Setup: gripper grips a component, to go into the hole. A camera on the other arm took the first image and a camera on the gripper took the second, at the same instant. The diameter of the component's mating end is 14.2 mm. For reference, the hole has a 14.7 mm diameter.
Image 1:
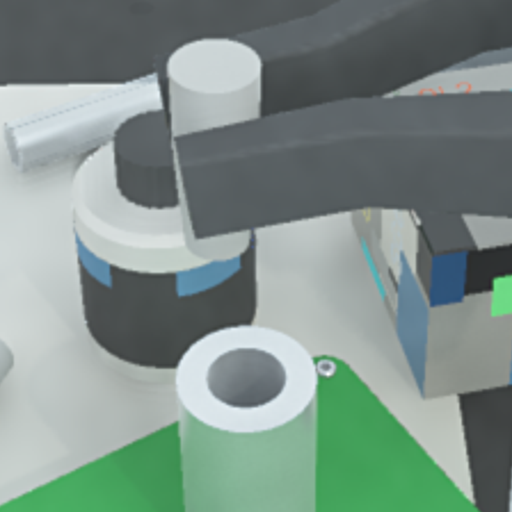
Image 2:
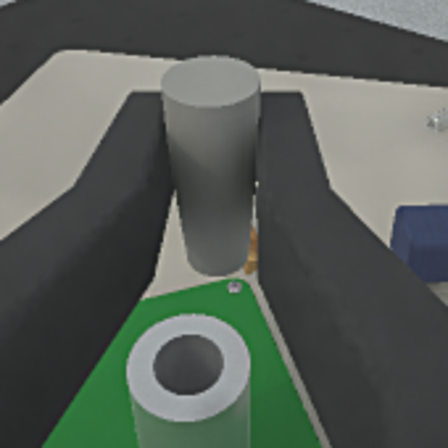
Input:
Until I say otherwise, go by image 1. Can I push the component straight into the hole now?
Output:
Not yet. Move the component 4.3 mm right and 6.0 mm towards the camera. Then slide it straight in.

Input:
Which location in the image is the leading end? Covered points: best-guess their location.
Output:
[217, 238]

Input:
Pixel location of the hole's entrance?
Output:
[246, 377]

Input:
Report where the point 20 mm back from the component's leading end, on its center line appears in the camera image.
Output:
[215, 149]

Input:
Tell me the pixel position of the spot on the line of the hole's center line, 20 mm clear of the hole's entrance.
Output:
[243, 297]

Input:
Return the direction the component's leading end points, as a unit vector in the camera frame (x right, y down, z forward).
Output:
[0.00, 0.84, 0.55]

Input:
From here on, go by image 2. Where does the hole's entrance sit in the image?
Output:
[188, 363]

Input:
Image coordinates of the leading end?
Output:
[217, 253]

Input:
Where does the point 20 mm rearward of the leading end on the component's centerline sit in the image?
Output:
[214, 169]

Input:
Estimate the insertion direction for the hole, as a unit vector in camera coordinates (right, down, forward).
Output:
[0.01, 0.83, 0.56]

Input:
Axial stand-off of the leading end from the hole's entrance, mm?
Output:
28.7 mm

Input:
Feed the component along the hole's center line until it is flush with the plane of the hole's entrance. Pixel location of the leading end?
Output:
[221, 350]

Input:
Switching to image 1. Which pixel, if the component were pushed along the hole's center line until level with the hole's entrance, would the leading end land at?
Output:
[222, 354]

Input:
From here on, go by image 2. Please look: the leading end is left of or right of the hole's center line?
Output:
right

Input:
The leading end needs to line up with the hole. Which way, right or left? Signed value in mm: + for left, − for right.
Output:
7.0
